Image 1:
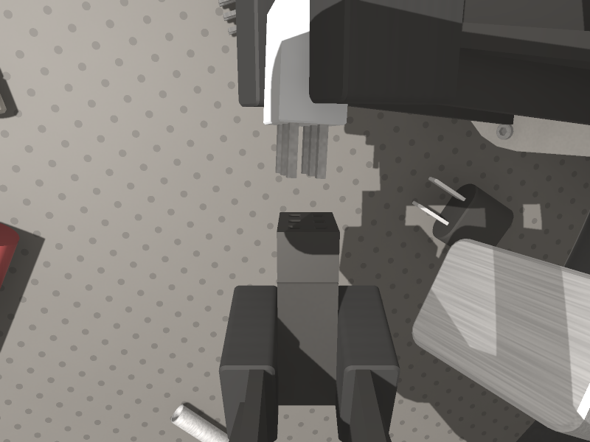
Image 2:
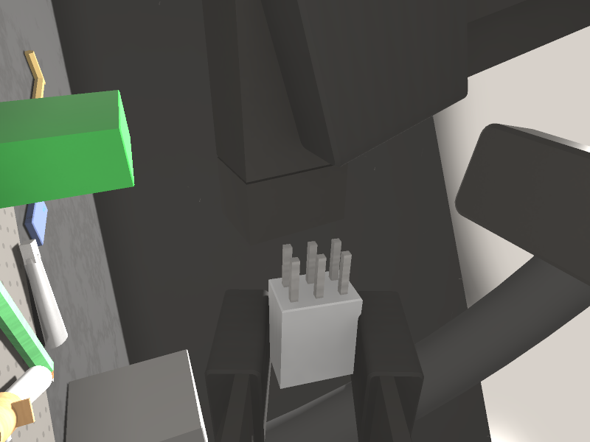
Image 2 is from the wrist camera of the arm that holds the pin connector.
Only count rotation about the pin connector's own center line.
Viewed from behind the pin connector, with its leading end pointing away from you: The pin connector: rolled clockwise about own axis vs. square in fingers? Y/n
Yes
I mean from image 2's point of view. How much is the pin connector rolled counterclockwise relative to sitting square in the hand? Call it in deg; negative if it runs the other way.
17
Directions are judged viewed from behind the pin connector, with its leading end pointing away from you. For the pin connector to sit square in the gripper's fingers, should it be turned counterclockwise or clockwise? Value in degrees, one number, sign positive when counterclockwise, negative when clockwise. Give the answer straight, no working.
17
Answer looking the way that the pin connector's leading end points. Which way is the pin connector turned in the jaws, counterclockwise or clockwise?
Clockwise
